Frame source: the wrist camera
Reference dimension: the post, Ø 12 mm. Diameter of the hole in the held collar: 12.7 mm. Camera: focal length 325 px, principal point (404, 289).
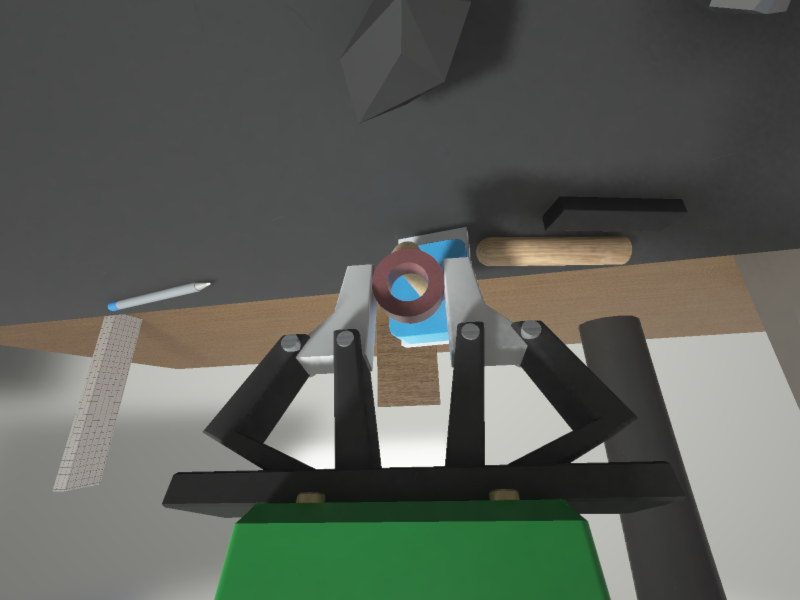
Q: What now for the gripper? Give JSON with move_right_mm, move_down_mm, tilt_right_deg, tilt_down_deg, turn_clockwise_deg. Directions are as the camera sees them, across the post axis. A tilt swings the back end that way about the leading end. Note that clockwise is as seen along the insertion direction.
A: {"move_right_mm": -5.3, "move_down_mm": -19.7, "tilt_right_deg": -12, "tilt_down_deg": 0, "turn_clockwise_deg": 0}
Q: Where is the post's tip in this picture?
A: (405, 255)
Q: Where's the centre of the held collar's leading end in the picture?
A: (410, 291)
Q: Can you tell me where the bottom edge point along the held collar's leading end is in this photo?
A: (410, 323)
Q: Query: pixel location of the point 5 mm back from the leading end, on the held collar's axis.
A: (408, 285)
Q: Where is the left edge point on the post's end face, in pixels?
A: (391, 257)
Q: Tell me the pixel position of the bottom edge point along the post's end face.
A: (405, 269)
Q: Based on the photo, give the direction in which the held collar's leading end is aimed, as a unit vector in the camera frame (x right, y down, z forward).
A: [0.10, 0.34, 0.93]
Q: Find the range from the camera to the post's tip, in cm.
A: 12.8 cm
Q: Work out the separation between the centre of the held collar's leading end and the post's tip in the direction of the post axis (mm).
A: 12.1
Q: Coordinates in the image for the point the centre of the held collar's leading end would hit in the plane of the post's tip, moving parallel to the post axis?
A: (419, 301)
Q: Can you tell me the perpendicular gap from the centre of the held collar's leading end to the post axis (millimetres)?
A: 20.4
